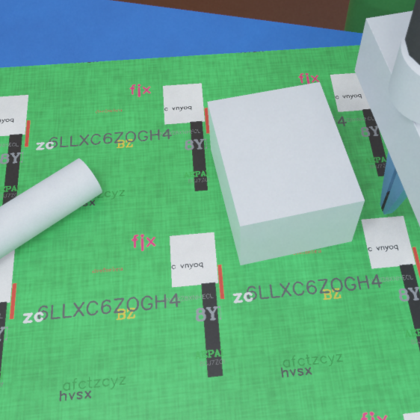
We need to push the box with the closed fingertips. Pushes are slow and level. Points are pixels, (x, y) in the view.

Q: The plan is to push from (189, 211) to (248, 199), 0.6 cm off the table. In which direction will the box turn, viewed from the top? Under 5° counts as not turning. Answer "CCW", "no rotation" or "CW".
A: no rotation
